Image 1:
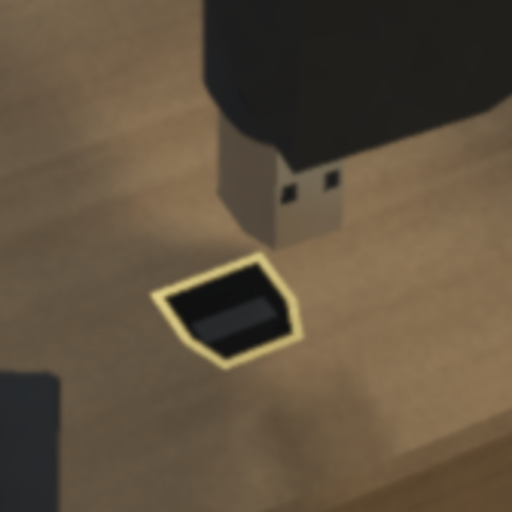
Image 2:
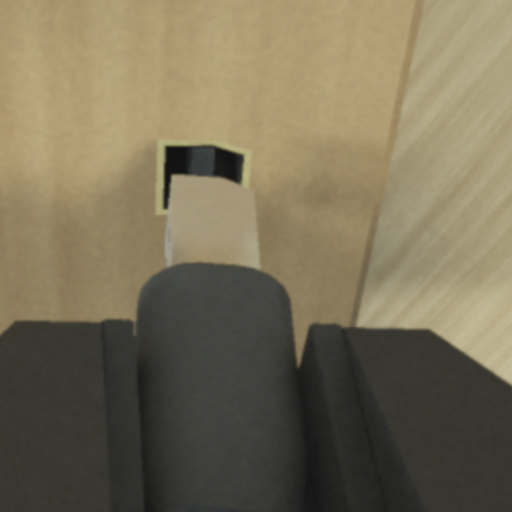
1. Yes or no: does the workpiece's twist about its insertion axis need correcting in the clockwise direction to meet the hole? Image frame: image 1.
No

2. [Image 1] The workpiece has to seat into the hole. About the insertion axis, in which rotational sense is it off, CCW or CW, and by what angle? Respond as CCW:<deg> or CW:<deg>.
CW:3

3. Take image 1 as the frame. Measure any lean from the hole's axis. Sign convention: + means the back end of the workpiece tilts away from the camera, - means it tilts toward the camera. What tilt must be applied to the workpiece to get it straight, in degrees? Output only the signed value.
-3

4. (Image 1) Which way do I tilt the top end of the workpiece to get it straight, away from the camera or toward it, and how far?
Toward the camera, 3 degrees

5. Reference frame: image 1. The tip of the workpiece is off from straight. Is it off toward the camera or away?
toward

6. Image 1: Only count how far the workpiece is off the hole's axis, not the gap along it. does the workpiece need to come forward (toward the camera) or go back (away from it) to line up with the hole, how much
forward, 2.5 mm

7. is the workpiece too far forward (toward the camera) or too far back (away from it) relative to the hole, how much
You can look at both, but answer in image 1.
too far back, 2.5 mm

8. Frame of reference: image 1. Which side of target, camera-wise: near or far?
Far.

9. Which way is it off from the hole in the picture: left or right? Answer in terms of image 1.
Right
